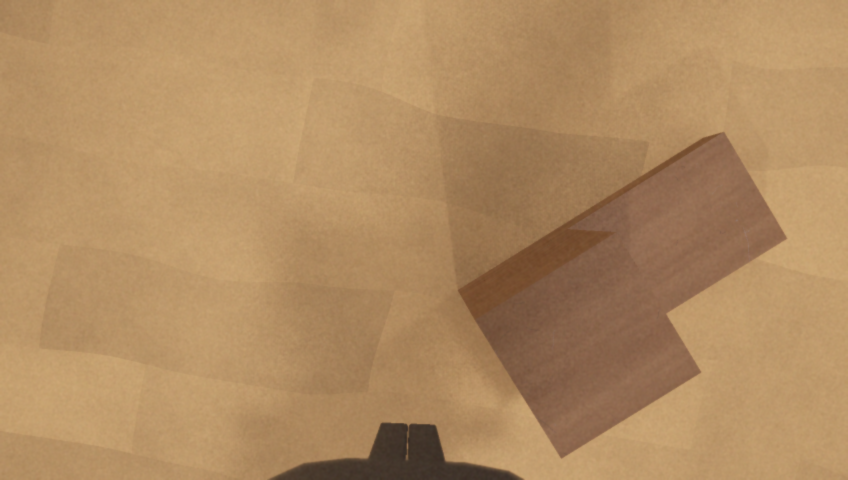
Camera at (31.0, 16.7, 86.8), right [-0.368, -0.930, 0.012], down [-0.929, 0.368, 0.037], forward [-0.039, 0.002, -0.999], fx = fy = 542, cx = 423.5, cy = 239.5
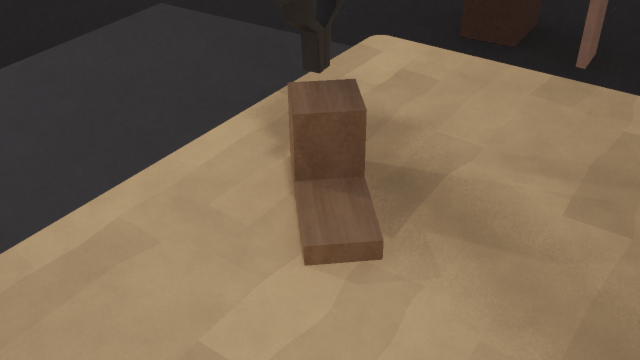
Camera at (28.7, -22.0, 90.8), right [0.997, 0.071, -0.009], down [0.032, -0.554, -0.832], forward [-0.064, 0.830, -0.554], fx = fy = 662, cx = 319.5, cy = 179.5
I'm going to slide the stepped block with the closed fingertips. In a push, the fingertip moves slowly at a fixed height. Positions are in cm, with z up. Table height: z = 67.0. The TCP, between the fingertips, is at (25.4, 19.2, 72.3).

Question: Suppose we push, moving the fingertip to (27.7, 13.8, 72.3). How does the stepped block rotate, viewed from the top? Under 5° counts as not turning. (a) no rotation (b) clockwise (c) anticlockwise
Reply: b

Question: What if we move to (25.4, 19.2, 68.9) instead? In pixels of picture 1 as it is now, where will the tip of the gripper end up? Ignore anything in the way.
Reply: (409, 404)

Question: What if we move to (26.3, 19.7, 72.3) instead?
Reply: (376, 421)

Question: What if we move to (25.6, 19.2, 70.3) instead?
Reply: (405, 411)

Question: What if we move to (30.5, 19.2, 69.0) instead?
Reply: (351, 263)
